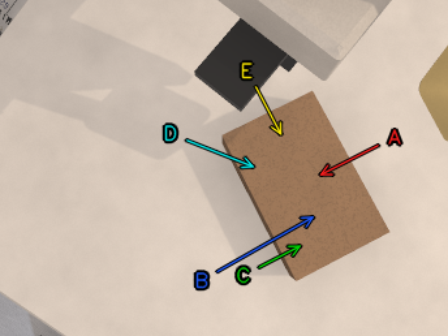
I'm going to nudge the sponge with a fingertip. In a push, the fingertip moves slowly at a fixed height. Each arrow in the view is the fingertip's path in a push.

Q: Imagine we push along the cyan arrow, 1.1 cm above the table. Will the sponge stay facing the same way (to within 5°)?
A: No
